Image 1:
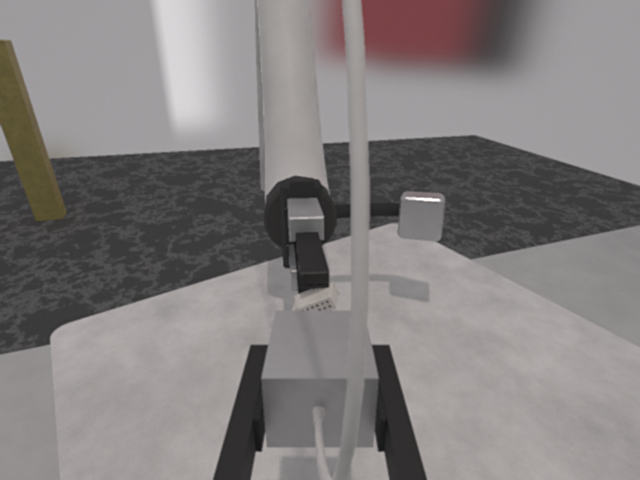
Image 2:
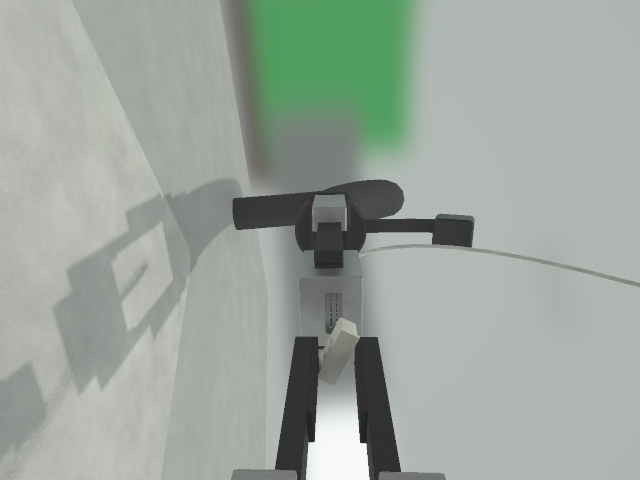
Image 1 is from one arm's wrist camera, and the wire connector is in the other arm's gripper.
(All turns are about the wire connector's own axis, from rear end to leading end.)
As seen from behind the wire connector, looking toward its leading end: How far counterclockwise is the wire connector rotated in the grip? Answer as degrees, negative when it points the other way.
-26

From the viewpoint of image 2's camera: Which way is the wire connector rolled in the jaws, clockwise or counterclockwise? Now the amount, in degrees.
26° clockwise

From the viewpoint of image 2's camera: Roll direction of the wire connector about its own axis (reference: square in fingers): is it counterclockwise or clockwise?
clockwise

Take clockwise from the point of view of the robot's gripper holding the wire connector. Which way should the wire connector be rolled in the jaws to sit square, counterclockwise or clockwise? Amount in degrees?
26° counterclockwise

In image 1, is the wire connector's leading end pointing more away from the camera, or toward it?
toward
